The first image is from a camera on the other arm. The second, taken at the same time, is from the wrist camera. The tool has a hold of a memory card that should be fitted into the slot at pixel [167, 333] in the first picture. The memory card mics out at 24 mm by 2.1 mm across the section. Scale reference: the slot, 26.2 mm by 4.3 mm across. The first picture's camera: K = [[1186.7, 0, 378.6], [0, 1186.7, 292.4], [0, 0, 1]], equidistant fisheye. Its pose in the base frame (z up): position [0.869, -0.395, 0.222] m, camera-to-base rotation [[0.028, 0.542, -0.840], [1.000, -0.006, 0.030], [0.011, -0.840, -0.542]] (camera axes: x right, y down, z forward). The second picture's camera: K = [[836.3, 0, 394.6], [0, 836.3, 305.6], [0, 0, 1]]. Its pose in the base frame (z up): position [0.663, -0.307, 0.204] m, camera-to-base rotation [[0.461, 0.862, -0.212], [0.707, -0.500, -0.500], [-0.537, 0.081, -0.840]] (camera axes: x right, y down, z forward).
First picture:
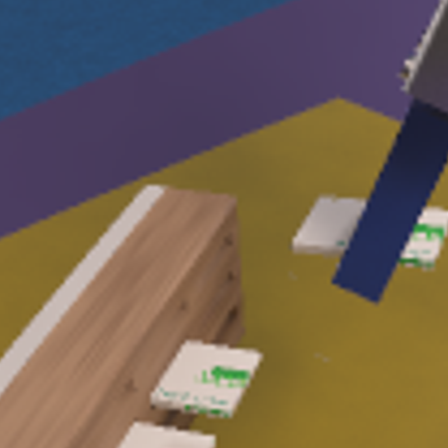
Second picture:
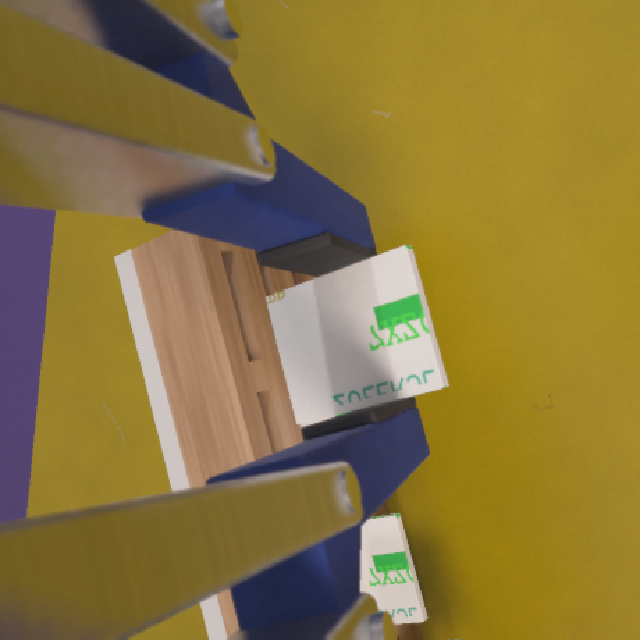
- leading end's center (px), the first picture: (306, 222)
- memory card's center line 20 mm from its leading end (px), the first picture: (390, 232)
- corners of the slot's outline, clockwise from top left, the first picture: (186, 297), (187, 311), (147, 372), (145, 357)
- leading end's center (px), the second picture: (284, 360)
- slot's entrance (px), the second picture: (277, 447)
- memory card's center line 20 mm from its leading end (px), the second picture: (369, 333)
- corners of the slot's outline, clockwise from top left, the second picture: (256, 392), (269, 389), (298, 500), (286, 506)
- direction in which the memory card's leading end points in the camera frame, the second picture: [-0.80, 0.26, 0.54]
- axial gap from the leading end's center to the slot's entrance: 30.3 mm
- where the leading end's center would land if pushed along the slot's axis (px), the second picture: (174, 393)
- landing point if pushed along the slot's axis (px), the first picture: (184, 206)
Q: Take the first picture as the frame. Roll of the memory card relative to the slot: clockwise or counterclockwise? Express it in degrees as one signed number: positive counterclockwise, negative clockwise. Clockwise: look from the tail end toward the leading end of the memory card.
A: -1
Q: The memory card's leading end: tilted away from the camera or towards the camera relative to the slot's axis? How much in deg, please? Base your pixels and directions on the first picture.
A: 0 degrees
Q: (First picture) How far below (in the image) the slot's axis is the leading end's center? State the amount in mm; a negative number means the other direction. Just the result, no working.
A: -30.4
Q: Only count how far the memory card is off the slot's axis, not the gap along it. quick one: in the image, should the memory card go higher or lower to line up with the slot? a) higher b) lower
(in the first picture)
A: b
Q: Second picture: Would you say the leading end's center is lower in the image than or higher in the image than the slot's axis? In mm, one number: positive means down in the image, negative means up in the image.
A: -16.7
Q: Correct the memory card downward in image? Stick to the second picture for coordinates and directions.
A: Yes
